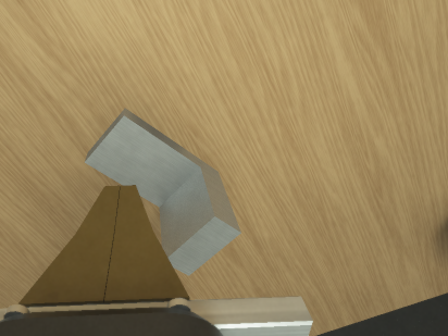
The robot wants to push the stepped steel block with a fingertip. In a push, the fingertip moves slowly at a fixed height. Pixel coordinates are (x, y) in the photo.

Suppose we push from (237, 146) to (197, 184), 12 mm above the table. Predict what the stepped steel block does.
It slides, and turns clockwise by about 25° (seen from above).
